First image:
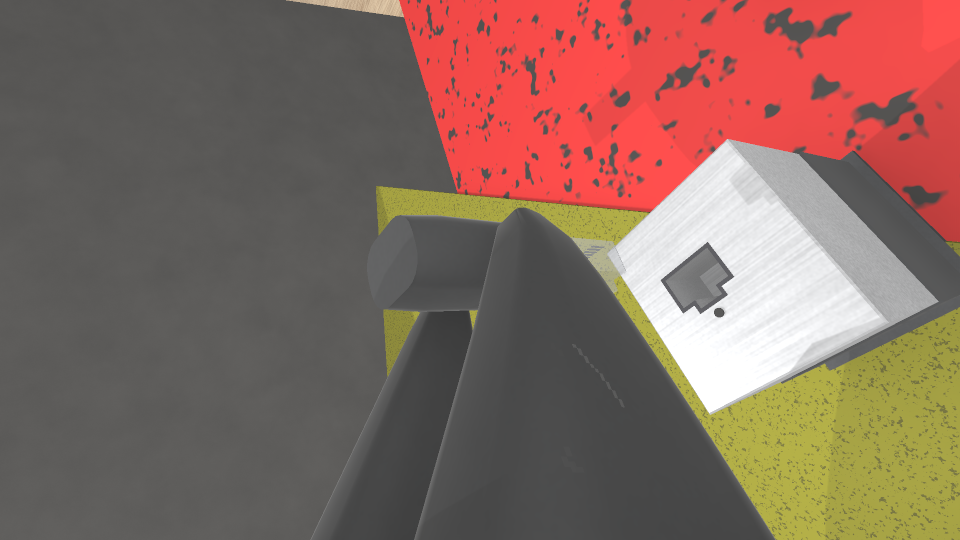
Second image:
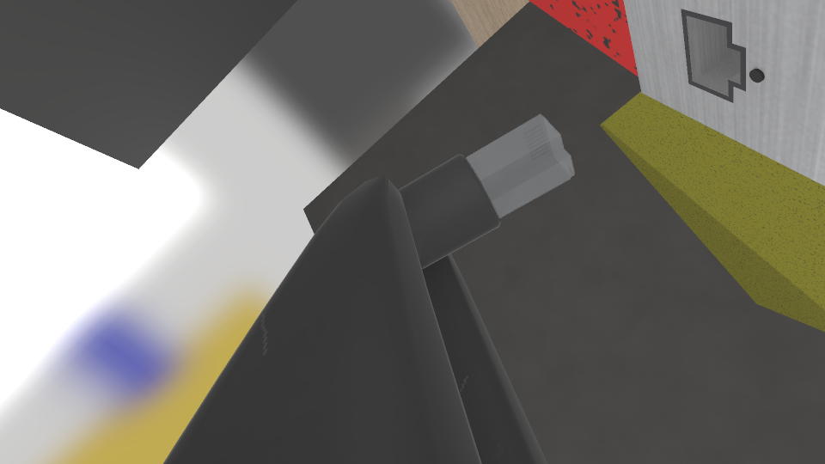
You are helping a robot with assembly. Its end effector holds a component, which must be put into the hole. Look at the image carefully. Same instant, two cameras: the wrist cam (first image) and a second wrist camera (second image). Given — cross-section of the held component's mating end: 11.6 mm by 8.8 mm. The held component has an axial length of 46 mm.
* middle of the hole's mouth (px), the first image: (695,278)
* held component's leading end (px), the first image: (598,271)
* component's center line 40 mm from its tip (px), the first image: (424,264)
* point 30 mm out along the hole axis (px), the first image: (607,290)
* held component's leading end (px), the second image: (557,146)
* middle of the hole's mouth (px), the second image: (707,56)
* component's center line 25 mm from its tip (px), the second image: (434,216)
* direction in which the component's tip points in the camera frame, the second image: [0.86, -0.49, -0.14]
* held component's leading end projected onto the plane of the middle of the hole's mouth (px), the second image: (678,63)
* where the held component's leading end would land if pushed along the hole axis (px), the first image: (666,264)

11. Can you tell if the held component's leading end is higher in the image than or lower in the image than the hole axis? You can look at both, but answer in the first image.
higher

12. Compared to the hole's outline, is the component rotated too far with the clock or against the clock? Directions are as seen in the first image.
with

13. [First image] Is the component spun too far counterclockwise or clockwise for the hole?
Clockwise

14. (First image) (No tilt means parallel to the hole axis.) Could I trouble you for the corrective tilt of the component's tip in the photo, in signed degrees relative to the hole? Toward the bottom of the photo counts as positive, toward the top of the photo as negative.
-5°

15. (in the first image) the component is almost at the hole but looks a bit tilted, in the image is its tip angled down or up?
its tip is angled down.

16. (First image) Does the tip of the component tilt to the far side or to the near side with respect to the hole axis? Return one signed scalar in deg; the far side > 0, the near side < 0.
1

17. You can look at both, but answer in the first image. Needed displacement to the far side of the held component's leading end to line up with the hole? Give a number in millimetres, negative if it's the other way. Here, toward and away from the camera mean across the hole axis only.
-6
